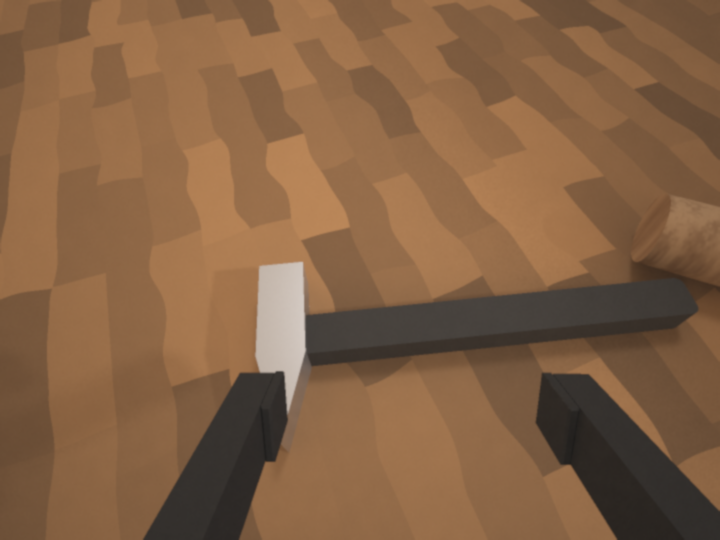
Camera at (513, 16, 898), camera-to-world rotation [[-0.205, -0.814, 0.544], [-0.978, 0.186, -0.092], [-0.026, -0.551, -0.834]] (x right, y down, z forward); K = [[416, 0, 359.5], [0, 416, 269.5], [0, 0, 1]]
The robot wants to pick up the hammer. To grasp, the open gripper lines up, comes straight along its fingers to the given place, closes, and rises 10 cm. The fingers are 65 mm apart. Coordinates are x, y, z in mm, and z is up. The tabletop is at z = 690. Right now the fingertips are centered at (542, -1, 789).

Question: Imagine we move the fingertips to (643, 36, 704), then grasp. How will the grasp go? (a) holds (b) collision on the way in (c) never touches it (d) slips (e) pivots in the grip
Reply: a

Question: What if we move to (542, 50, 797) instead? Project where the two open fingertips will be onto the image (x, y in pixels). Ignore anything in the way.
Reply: (68, 432) and (343, 434)

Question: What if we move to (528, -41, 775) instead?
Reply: (443, 428) and (680, 430)

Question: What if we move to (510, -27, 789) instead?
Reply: (416, 512) and (712, 516)

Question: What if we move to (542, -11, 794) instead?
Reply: (325, 381) and (584, 382)
